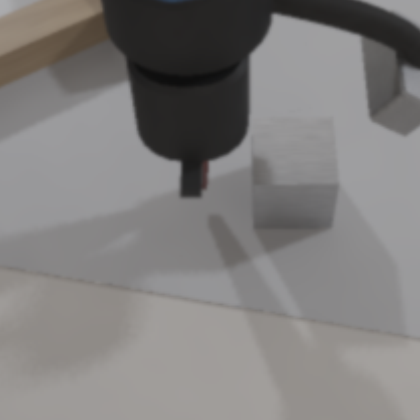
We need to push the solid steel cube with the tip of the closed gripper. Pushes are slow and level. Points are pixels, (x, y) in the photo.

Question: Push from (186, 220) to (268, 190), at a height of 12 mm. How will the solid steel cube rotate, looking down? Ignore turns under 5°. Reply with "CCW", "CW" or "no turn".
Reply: no turn

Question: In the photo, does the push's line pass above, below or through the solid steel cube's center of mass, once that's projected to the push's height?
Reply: Through it
